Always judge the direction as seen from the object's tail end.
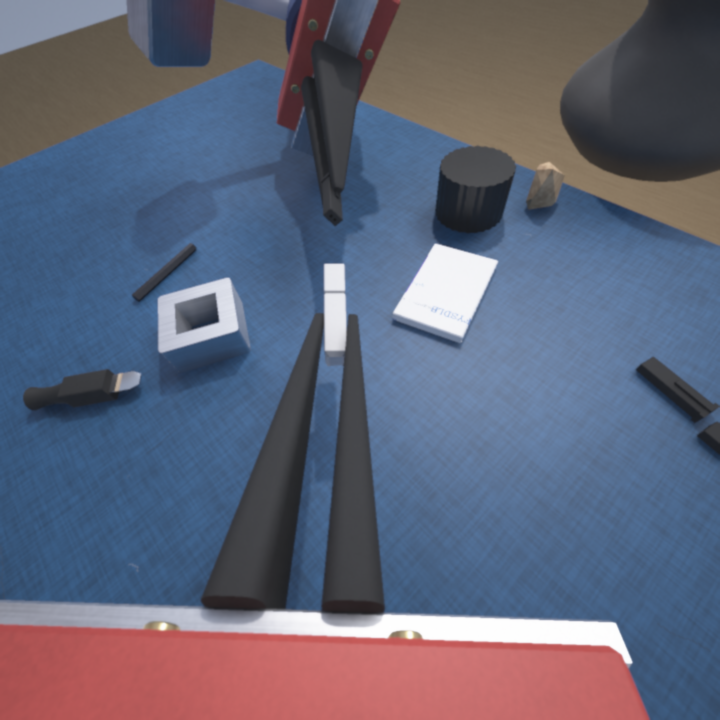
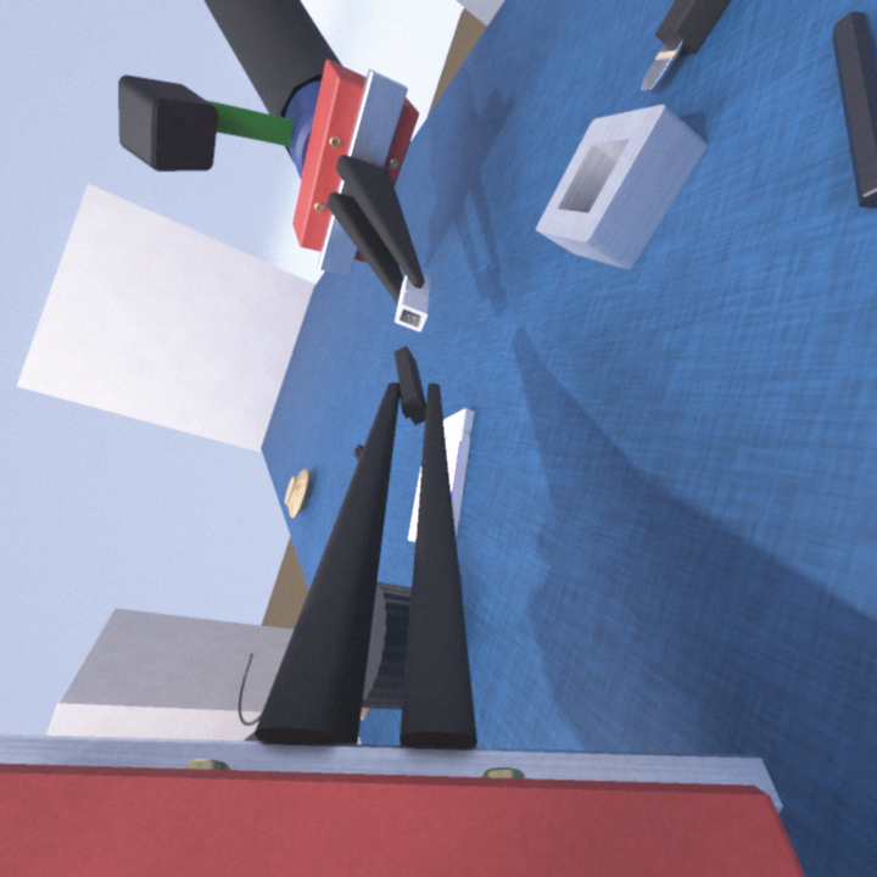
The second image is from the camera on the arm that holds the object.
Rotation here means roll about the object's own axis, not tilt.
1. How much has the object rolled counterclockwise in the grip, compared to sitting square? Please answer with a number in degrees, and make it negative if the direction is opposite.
25

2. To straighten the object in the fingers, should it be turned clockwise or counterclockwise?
clockwise
